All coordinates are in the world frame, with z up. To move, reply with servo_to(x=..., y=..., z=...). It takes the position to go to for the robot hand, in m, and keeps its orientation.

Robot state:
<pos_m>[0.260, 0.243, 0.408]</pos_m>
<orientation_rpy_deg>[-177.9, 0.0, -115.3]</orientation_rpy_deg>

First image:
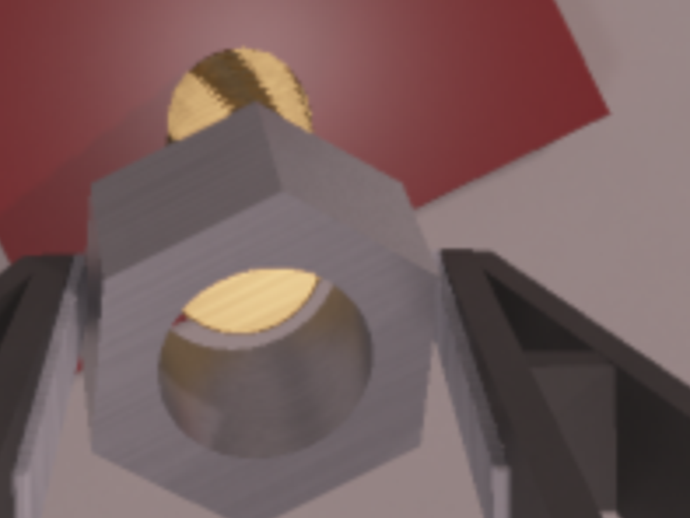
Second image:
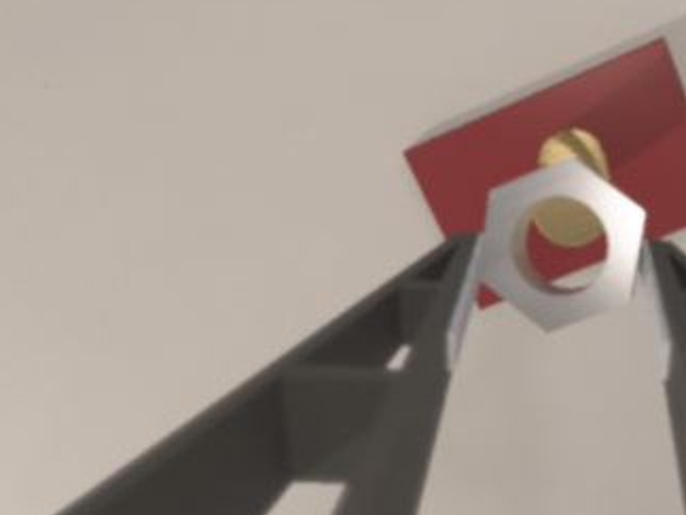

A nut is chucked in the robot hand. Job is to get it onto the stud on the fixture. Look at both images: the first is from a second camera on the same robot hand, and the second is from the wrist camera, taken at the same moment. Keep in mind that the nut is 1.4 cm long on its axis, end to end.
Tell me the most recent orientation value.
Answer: [-177.9, 0.0, -115.3]

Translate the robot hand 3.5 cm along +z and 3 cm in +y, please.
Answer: servo_to(x=0.260, y=0.273, z=0.443)
